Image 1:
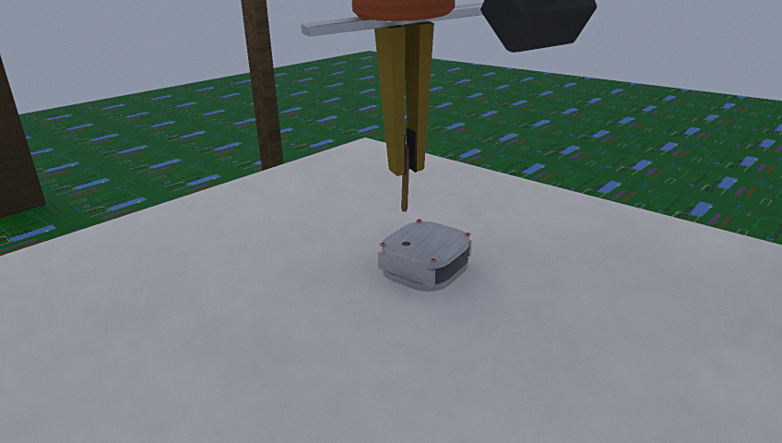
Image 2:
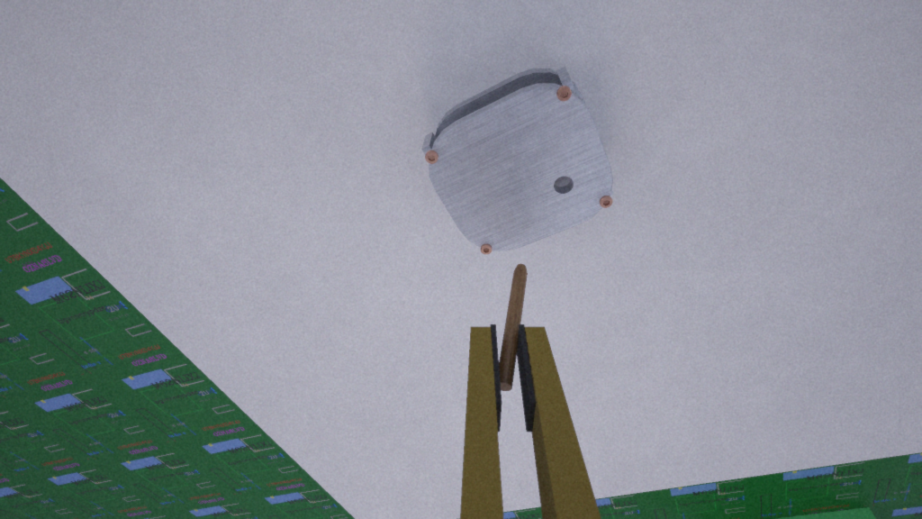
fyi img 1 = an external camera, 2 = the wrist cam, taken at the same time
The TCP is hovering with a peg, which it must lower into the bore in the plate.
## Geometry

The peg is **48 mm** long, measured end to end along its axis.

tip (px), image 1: (404, 211)
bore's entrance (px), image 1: (406, 243)
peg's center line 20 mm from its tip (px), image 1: (405, 184)
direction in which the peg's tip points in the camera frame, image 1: [-0.03, 0.98, 0.21]
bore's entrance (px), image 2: (563, 185)
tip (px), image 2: (521, 266)
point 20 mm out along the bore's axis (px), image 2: (571, 215)
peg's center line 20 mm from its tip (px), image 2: (514, 311)
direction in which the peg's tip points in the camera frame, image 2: [0.19, -0.72, 0.67]
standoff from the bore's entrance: 11.1 mm
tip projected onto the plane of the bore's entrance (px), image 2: (519, 249)
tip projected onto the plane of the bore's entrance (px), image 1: (404, 225)
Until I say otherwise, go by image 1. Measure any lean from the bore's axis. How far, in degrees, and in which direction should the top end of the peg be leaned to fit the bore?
3° to the left
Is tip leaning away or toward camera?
toward
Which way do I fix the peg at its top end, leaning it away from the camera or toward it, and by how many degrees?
Toward the camera, 13°
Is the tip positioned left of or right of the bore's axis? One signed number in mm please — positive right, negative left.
-1.1
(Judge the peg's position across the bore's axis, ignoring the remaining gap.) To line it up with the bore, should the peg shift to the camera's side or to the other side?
the camera's side
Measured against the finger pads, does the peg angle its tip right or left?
left
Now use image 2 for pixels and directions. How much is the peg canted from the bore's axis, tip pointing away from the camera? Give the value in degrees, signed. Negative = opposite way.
-8
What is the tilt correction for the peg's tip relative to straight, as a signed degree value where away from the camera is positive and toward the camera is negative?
+8°
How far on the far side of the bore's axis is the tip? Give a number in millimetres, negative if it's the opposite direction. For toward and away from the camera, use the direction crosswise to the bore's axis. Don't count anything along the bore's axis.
+23.3
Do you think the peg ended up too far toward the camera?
No
